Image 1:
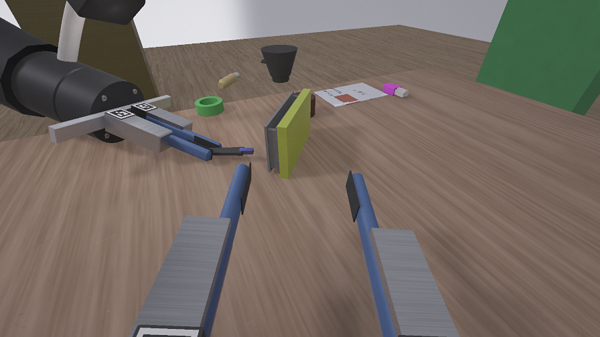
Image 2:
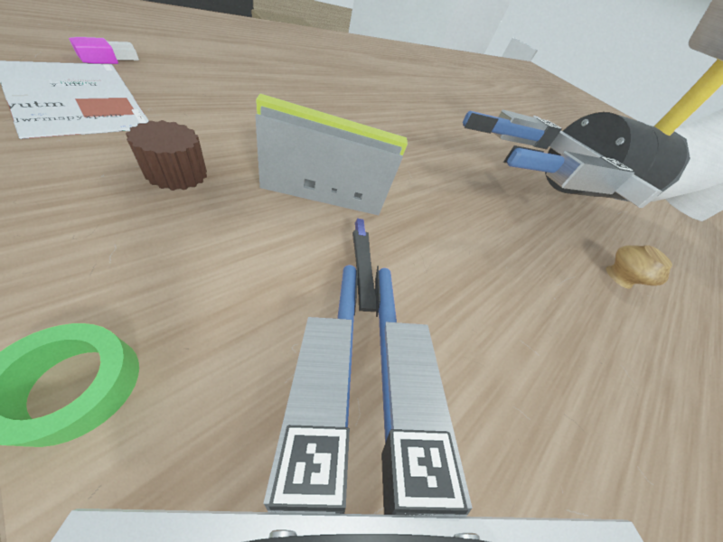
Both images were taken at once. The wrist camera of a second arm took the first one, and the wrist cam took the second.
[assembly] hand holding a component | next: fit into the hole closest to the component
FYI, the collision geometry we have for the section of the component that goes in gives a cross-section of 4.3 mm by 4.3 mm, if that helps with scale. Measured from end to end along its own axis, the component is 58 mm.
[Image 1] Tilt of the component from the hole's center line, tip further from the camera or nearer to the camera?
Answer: further
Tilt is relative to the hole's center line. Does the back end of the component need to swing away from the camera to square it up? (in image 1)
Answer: Yes
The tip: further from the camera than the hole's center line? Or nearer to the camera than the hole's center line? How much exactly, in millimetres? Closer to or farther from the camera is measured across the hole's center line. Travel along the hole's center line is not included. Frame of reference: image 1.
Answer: nearer, 0.5 mm
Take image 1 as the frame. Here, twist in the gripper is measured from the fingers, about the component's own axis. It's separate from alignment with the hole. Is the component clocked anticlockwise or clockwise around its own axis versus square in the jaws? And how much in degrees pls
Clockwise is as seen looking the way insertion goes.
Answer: Can't tell exactly from this view: somewhere between 29 degrees clockwise and 12 degrees anticlockwise. I'd look again from closer, or from another side.
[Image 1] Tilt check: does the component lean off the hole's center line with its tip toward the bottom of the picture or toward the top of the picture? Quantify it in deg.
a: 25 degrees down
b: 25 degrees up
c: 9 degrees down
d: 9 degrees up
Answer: d
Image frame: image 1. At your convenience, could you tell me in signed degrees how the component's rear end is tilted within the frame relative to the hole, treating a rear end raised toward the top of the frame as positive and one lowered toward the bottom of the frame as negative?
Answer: -9°
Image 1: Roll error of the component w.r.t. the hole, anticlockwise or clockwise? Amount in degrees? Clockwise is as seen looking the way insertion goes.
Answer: Hard to tell from this view: probably between 22 degrees clockwise and 19 degrees anticlockwise. I'd look again from closer, or from another side.
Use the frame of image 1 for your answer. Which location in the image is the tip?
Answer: (253, 151)
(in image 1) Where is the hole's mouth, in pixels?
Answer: (274, 150)
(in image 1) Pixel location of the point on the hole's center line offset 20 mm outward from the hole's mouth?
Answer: (253, 147)
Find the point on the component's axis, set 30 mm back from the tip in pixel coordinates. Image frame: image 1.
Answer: (222, 151)
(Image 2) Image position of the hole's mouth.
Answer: (357, 196)
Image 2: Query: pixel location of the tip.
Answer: (359, 220)
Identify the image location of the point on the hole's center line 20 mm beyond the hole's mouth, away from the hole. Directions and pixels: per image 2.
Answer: (356, 217)
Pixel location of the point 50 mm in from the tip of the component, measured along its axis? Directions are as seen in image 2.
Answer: (367, 295)
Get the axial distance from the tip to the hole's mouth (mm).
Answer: 19.9 mm
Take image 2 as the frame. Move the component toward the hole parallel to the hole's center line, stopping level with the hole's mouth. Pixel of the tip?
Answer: (360, 200)
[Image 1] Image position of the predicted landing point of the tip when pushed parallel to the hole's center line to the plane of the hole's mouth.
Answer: (273, 154)
